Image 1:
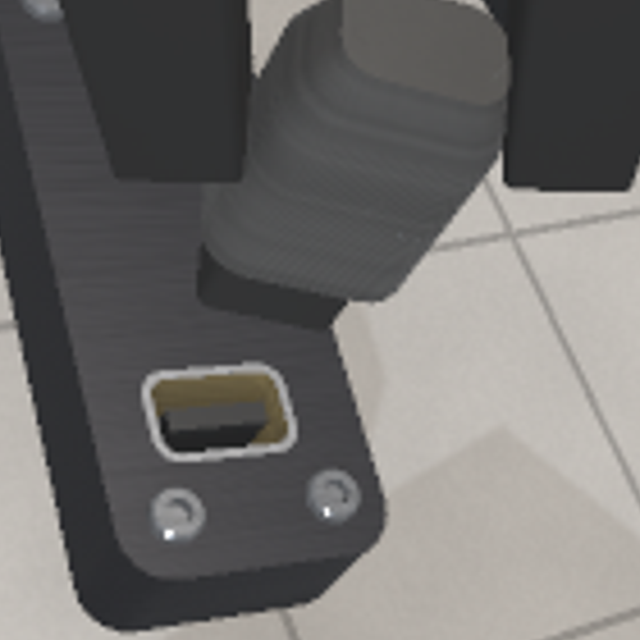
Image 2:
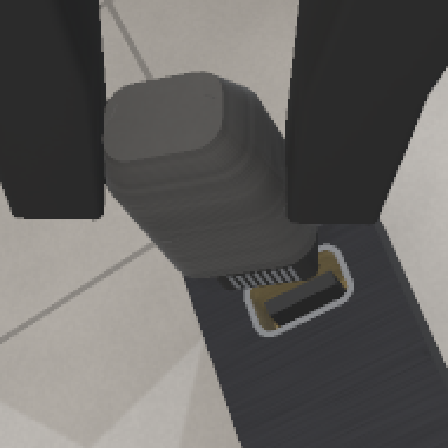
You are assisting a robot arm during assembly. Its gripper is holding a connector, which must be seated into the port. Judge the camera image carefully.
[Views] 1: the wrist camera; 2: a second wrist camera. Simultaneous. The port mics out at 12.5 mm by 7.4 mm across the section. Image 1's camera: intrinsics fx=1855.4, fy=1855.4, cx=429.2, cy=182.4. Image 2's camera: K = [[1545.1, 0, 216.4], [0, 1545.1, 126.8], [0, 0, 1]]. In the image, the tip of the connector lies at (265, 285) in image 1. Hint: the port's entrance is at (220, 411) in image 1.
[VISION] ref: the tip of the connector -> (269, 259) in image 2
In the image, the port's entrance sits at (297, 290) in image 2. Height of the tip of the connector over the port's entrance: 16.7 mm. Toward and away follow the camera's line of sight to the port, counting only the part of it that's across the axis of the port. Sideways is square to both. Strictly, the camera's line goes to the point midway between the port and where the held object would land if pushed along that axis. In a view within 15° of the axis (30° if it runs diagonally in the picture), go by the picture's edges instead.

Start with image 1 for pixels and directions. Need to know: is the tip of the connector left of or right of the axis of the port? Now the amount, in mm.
3.4 mm left
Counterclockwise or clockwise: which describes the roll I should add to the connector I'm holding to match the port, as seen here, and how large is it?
Counterclockwise, 19°.
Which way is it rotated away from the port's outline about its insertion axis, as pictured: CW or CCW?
CW
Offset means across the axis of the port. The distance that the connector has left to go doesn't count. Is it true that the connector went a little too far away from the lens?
Yes
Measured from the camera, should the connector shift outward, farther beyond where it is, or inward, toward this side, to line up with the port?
Inward
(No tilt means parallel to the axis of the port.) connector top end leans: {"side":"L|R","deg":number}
{"side":"L","deg":2}
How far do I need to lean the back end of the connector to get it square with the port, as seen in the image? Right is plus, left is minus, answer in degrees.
2°
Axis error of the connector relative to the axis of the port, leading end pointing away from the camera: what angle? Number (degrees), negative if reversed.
+1
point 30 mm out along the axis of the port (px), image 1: (349, 243)
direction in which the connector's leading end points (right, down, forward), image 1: [-0.39, 0.54, 0.75]
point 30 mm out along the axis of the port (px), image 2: (211, 189)
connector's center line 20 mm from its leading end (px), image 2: (212, 183)
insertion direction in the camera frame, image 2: [0.37, 0.47, 0.80]
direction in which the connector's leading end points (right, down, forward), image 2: [0.34, 0.48, 0.81]
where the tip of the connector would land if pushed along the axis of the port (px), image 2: (314, 311)
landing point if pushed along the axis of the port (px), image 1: (200, 375)
